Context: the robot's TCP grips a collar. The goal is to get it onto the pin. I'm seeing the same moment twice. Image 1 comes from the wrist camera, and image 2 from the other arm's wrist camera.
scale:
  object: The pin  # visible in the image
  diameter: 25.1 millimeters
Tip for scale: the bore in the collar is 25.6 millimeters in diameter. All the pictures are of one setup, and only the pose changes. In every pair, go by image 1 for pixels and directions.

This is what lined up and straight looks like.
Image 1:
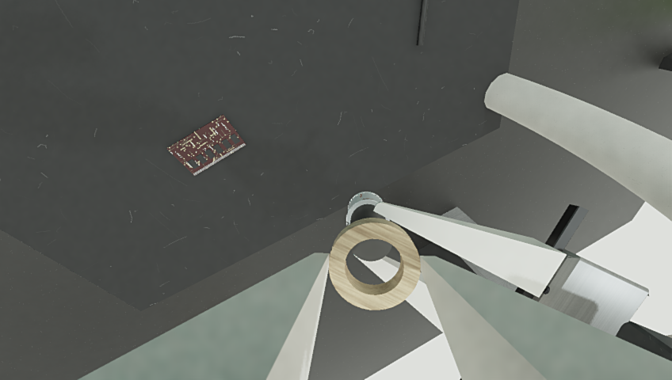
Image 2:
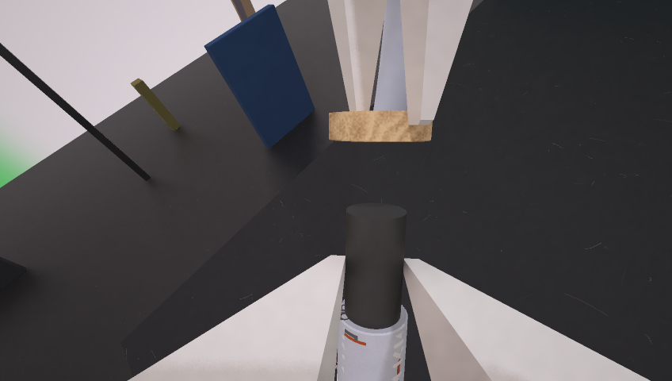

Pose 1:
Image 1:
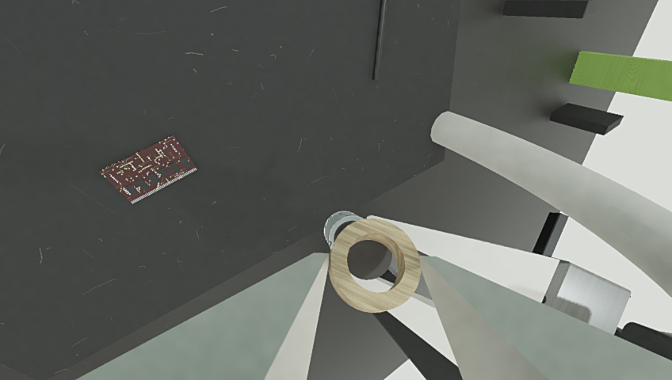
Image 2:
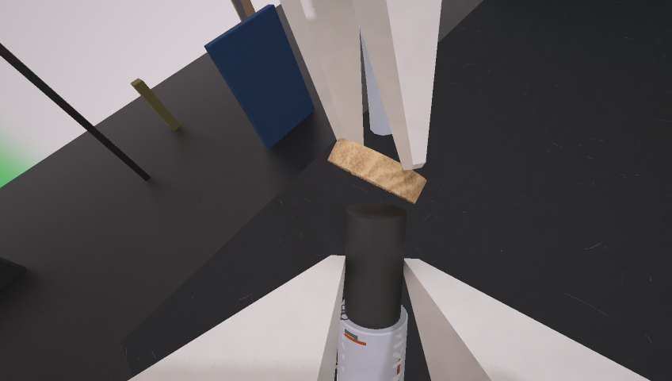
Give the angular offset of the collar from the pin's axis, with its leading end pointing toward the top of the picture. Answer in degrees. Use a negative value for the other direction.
-27
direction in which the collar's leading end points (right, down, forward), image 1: [-0.13, 0.45, 0.88]

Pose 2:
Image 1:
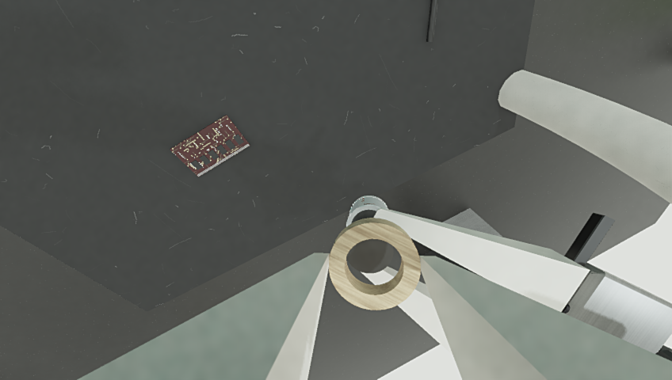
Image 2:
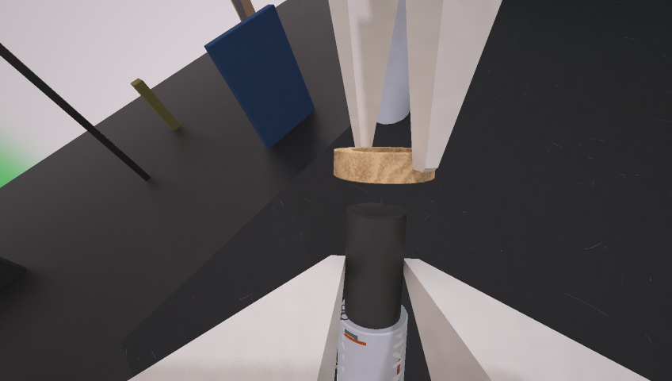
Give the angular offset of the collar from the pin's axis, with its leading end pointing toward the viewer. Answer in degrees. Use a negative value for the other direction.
0
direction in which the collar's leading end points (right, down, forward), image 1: [0.12, -0.14, 0.98]

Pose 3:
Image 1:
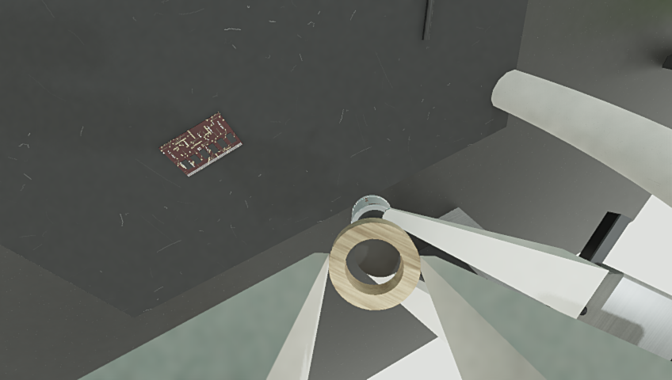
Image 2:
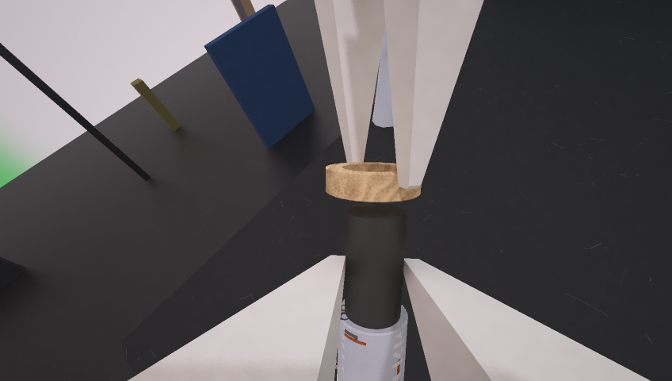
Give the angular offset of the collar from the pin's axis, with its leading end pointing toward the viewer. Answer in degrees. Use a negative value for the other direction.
0
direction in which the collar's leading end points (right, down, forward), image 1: [0.09, -0.14, 0.99]
